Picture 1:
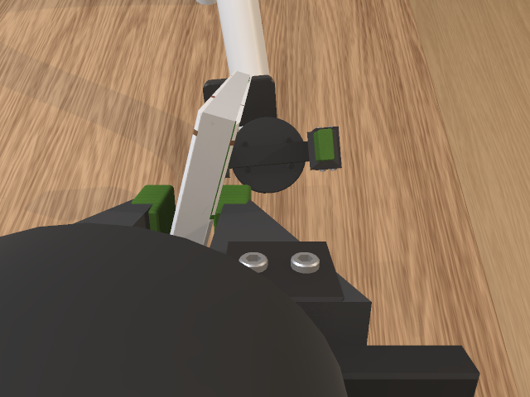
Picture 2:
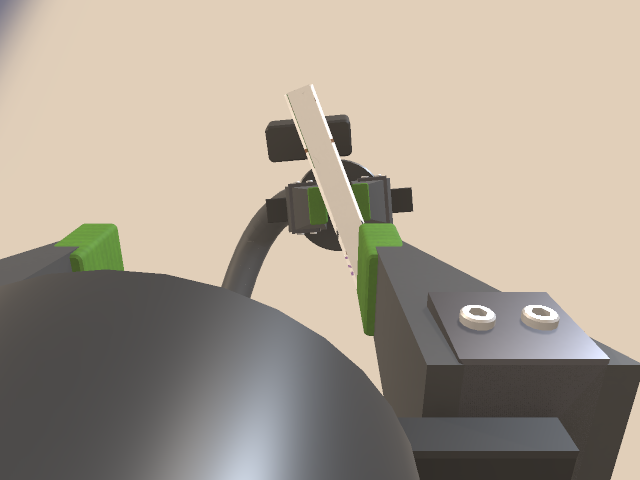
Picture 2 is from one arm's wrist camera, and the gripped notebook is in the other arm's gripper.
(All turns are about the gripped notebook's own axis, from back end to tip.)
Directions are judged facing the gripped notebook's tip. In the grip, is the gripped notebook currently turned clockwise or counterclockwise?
Counterclockwise
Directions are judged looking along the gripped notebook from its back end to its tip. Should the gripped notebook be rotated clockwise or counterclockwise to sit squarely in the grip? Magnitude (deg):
16° counterclockwise
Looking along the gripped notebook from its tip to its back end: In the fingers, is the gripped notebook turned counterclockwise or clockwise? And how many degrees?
16° counterclockwise
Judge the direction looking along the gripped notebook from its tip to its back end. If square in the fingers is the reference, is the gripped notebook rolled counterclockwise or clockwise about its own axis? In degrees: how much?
16° counterclockwise
